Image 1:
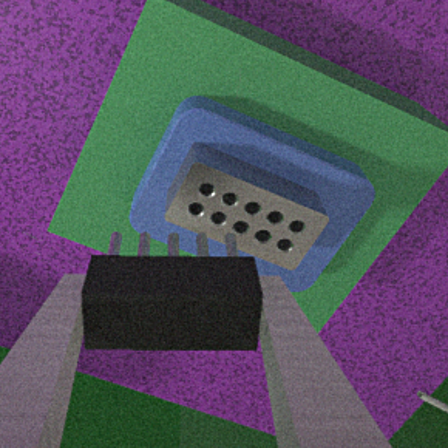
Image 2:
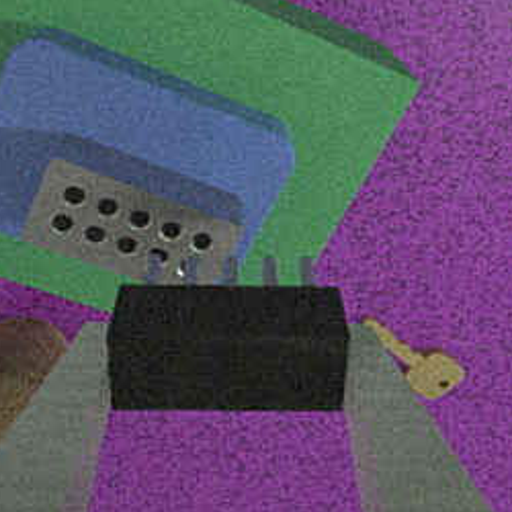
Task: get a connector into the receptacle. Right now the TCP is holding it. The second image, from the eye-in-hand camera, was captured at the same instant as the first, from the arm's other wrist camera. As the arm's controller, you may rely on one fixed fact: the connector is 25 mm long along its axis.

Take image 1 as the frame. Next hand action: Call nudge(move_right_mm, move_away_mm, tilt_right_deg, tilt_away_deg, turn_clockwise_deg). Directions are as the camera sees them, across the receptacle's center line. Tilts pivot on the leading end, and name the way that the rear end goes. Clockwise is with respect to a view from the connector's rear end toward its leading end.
nudge(22.5, 2.5, -2, 0, 24)
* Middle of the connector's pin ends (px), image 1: (173, 248)
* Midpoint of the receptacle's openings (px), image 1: (246, 218)
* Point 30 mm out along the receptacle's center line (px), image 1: (260, 295)
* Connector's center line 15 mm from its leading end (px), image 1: (172, 290)
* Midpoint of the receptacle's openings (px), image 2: (132, 233)
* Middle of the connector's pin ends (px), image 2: (230, 276)
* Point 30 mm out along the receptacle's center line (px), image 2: (109, 332)
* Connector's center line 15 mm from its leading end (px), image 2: (228, 331)
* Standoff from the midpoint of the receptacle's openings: 14.7 mm
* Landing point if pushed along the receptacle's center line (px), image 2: (228, 234)
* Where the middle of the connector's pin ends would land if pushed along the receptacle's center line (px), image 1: (175, 215)
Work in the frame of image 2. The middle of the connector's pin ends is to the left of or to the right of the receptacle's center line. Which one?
Right
